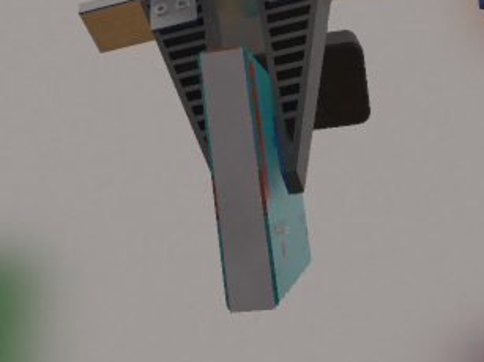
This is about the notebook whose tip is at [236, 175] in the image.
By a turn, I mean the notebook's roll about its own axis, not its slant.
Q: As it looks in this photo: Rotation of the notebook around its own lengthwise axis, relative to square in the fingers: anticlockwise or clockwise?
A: clockwise
